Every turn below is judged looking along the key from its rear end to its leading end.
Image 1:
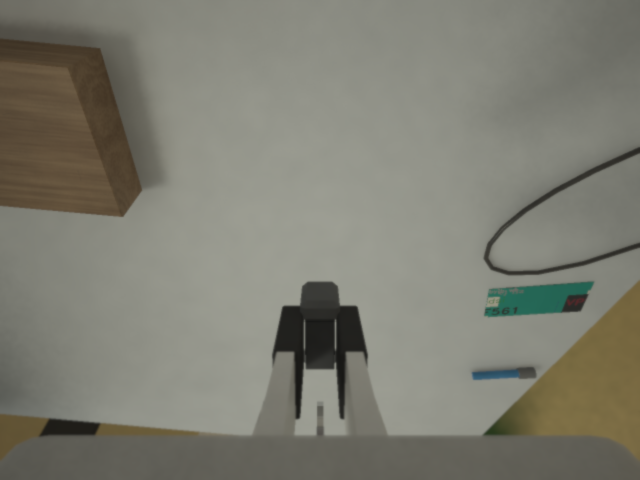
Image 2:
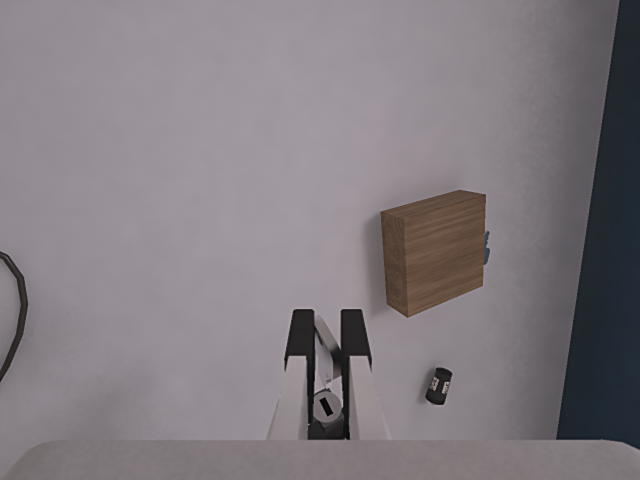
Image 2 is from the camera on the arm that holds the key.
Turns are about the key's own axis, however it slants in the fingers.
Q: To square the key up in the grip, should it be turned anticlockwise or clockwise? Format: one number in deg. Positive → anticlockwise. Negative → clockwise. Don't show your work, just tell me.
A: -27
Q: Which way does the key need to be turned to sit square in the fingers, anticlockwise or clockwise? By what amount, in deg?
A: 27° clockwise
